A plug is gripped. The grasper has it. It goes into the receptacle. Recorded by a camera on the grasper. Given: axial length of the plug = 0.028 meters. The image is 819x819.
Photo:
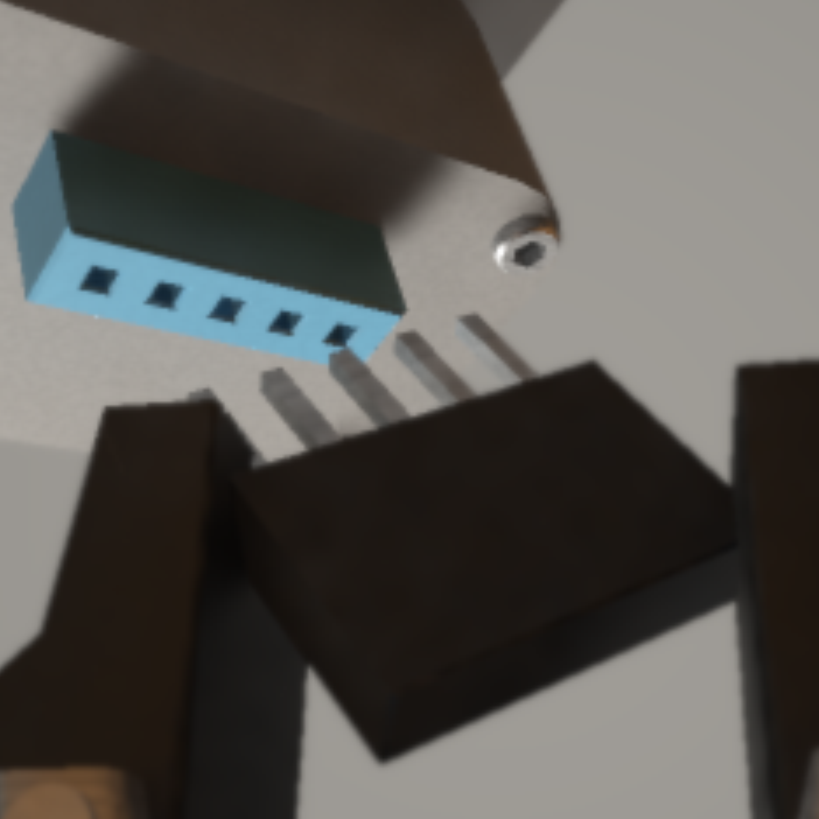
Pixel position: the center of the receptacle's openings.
[229, 310]
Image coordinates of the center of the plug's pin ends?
[339, 359]
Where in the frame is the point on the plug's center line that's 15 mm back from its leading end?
[463, 498]
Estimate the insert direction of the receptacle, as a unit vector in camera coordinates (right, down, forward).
[-0.28, -0.82, 0.50]
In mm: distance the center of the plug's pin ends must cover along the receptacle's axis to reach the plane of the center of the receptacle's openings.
13.0 mm
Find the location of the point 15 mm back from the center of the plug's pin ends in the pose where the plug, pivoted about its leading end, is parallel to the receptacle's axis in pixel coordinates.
[394, 548]
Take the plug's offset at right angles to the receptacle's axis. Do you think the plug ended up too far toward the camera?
Yes
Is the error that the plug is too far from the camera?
No
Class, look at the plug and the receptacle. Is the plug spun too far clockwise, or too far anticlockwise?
anticlockwise
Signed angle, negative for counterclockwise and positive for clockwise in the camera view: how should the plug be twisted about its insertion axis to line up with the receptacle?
22°
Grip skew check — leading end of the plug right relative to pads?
no
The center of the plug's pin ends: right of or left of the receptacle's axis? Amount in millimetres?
6.5 mm right
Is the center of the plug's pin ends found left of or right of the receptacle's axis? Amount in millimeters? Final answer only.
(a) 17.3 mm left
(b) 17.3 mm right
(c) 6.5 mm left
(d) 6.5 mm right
d
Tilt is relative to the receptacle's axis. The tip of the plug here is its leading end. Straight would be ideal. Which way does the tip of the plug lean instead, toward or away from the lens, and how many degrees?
Away from the lens, 8°
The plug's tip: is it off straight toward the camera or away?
Away, by 8°.
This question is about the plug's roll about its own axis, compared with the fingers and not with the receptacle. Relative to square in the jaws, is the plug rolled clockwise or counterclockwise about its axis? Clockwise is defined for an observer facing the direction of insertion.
clockwise
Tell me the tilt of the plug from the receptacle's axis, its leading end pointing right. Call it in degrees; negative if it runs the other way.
-18
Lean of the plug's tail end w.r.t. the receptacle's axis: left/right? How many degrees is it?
18° right
